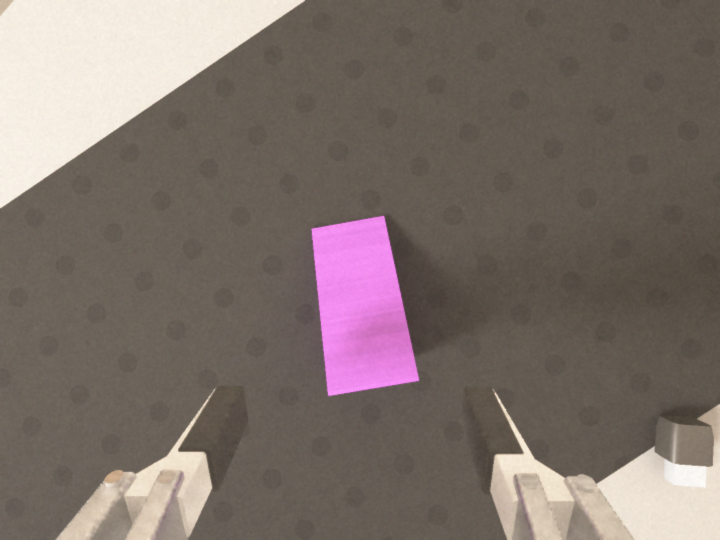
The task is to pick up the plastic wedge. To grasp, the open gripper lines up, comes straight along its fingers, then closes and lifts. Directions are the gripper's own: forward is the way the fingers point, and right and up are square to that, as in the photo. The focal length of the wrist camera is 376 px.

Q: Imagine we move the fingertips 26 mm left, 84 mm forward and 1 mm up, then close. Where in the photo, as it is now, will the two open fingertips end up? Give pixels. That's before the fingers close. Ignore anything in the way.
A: (247, 311) and (386, 310)

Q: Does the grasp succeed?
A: No

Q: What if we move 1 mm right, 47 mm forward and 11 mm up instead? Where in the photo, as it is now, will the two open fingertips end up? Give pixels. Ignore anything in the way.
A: (275, 325) and (443, 324)

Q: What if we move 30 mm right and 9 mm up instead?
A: (320, 384) and (542, 385)
